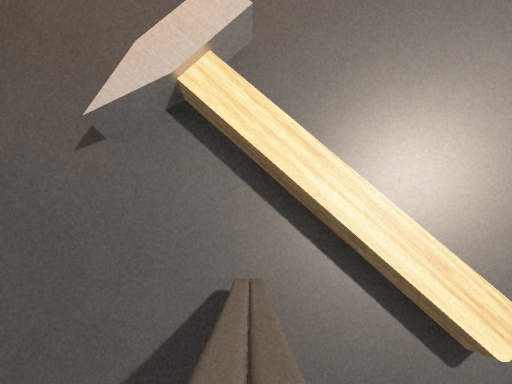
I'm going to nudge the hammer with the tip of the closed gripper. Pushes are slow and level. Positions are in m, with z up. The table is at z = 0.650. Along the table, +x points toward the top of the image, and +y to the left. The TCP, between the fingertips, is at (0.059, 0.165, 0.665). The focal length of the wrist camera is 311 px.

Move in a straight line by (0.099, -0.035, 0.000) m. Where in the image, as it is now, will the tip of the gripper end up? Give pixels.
(319, 77)

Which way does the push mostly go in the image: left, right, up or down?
up

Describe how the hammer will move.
It slides, and turns counterclockwise by about 40° (seen from above).

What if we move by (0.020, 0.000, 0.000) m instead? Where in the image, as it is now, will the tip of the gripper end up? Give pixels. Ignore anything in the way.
(249, 236)
